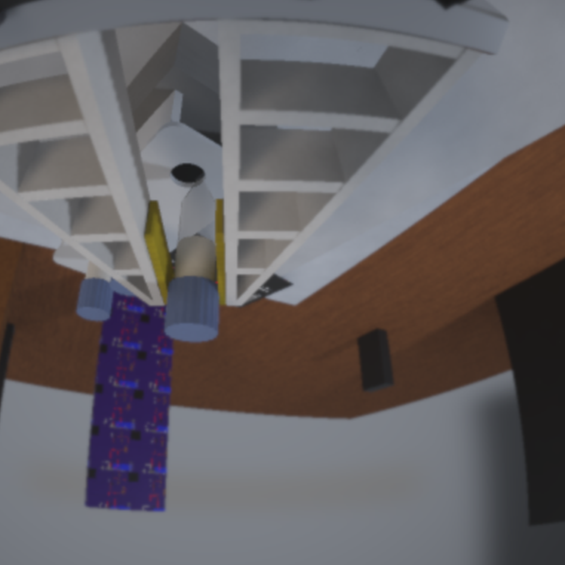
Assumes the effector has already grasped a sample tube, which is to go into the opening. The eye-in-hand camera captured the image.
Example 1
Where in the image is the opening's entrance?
(187, 175)
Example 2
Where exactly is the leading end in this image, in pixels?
(200, 181)
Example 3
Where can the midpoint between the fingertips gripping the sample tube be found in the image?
(196, 288)
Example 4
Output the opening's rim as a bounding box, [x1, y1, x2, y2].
[169, 163, 205, 187]
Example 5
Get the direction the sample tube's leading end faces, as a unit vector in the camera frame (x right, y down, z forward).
[0.04, -0.90, 0.43]
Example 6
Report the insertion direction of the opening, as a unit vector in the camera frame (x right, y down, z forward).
[0.02, -0.89, 0.45]
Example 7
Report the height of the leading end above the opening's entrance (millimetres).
2.5 mm
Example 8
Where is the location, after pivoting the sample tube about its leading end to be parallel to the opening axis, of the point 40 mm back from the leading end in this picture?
(195, 297)
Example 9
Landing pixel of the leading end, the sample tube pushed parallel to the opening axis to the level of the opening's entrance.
(200, 175)
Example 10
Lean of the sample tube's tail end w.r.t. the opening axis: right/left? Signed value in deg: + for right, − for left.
-1
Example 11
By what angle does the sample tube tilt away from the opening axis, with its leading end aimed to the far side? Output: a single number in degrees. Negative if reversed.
-1
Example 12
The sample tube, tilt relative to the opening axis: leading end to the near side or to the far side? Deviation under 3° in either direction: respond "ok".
ok
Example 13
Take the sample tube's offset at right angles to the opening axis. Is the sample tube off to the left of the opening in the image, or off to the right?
It's off to the right.
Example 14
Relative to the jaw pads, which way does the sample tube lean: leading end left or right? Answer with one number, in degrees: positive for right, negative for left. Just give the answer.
+1
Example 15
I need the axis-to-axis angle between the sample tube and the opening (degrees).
1°
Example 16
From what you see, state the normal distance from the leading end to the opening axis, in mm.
4.1 mm
